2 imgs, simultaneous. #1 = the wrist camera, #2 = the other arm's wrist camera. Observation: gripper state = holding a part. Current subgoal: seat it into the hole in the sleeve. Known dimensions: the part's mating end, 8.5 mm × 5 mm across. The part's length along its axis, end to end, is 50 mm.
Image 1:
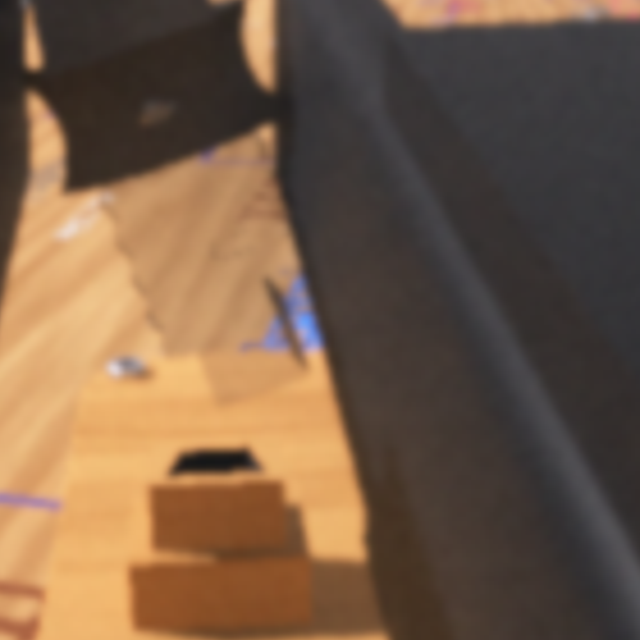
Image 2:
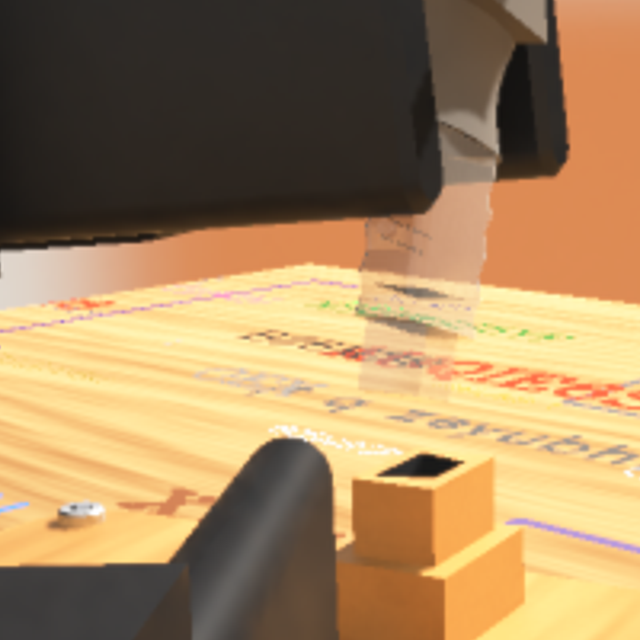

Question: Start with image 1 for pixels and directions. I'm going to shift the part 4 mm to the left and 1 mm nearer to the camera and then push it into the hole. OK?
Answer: No. Tilt the part's rear end 17° to the right, pivoting on its leading end. Then make that move, and guide it straight in.
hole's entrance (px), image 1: (215, 461)
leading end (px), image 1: (263, 381)
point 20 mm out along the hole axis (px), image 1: (207, 250)
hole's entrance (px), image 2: (424, 466)
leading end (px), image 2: (407, 397)
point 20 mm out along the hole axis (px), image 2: (421, 238)
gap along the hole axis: 7 mm
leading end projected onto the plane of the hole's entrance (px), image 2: (409, 480)
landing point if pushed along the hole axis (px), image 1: (265, 454)
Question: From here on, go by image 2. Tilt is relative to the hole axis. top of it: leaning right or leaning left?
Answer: right
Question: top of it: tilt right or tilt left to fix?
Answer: left
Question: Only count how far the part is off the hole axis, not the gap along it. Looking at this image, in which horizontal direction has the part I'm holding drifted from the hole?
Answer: To the left.
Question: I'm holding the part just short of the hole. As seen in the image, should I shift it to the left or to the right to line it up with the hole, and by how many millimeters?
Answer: To the right, 1 mm
